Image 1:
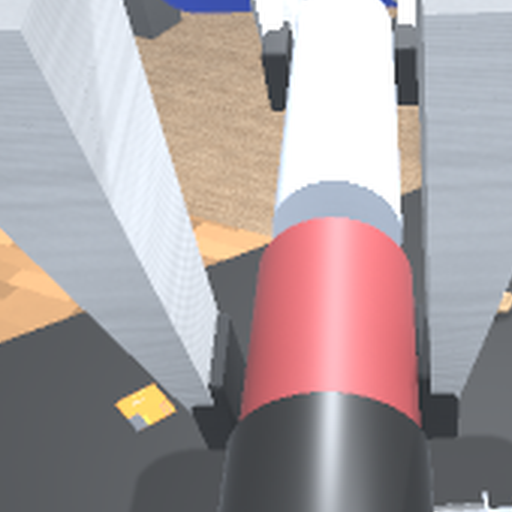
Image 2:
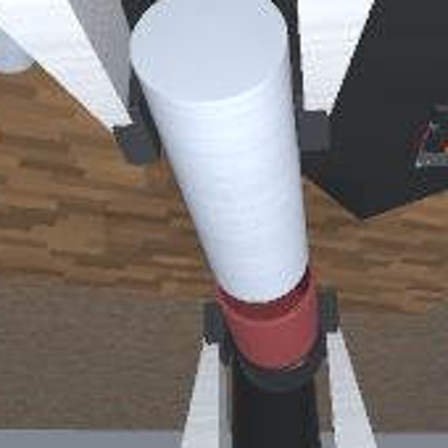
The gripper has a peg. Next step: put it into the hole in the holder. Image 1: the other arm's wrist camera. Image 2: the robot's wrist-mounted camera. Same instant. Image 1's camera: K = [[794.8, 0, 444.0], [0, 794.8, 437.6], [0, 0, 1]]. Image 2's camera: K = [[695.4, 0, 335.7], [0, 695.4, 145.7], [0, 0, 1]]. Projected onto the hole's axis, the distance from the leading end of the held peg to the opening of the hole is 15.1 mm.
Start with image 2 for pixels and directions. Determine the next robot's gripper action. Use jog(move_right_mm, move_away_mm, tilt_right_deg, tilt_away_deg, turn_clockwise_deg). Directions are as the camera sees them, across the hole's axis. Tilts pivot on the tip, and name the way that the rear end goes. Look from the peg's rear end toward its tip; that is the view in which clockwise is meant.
jog(0.0, 0.0, 0, 0, 0)
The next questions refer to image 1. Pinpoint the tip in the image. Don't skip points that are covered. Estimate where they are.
(337, 236)
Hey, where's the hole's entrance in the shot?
(336, 279)
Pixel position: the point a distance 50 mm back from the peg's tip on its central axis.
(341, 118)
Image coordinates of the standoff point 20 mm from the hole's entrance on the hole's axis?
(338, 222)
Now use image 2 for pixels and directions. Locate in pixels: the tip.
(259, 256)
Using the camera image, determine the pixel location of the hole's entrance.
(264, 275)
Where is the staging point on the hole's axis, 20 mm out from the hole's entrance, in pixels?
(258, 249)
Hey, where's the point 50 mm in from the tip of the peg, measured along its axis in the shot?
(240, 171)
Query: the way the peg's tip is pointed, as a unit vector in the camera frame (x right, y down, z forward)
[0.00, 0.55, 0.84]
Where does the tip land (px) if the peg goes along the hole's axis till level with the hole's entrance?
(264, 275)
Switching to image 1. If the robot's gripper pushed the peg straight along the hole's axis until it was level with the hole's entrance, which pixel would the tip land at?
(336, 279)
